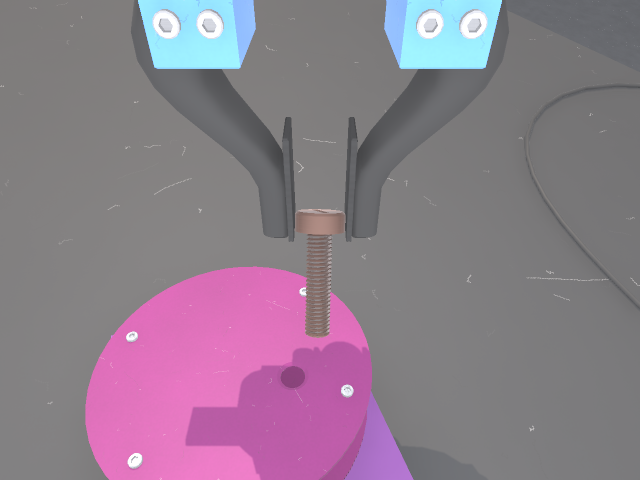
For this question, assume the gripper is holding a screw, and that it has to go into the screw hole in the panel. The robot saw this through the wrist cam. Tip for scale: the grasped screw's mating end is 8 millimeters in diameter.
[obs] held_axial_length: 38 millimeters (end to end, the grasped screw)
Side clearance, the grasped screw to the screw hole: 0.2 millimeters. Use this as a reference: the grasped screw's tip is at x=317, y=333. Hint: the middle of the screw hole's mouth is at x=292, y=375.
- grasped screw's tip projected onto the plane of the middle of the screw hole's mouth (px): x=317, y=371
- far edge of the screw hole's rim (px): x=292, y=364

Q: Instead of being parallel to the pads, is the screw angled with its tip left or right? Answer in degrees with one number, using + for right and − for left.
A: -1.4
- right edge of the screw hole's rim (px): x=305, y=374
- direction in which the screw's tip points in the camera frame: [-0.03, 0.99, 0.16]
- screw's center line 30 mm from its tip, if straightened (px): x=316, y=264
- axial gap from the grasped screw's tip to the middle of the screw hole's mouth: 21.8 mm

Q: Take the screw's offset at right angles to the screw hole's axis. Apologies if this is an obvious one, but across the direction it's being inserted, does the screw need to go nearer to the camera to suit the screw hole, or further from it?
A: nearer

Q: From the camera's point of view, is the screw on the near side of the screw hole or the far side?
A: The far side.
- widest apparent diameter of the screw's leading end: 24 px
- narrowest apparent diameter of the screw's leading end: 9 px

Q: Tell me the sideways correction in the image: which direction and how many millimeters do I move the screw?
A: Left, 8.6 mm

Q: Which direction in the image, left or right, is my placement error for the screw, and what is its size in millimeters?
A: Right, 8.6 mm

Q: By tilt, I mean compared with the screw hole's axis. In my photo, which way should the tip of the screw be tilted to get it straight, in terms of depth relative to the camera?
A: Away from the camera

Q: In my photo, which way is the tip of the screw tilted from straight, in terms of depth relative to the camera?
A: Toward the camera
